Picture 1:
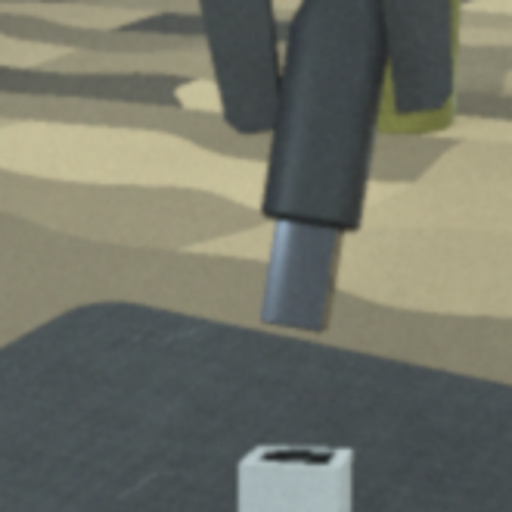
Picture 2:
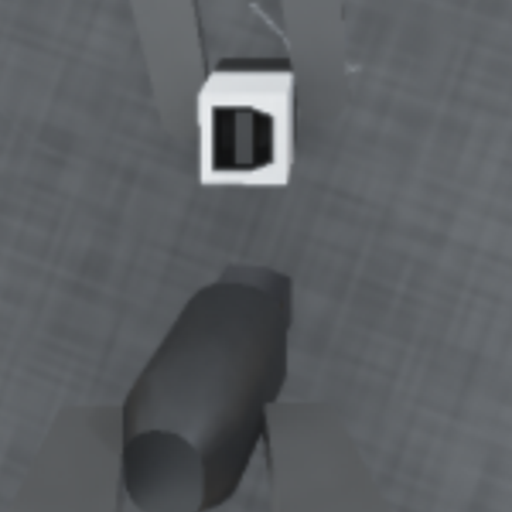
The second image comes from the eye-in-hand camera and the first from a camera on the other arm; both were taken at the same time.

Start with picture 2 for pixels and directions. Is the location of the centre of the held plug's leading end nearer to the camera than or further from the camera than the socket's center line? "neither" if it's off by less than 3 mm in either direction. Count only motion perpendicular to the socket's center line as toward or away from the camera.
further
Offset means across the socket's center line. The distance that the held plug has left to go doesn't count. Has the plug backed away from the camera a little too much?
Yes
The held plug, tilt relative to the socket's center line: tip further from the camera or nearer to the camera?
nearer
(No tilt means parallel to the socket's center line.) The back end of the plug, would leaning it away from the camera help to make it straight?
No
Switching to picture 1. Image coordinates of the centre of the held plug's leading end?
(293, 327)
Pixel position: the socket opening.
(297, 456)
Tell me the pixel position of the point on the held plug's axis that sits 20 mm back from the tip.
(321, 156)
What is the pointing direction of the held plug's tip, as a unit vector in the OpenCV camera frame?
[-0.16, 0.98, 0.07]
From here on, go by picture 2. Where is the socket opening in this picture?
(243, 139)
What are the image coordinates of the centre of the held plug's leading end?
(260, 297)
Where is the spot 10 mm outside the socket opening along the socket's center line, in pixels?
(235, 160)
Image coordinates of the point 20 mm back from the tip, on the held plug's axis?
(218, 375)
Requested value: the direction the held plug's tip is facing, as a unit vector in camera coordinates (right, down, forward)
[0.27, -0.32, 0.91]
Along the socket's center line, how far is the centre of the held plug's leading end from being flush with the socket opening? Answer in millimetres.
12.5 mm
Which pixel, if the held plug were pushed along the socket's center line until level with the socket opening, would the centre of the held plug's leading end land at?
(268, 262)
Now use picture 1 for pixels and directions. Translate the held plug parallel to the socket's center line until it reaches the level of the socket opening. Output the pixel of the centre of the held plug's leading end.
(292, 432)
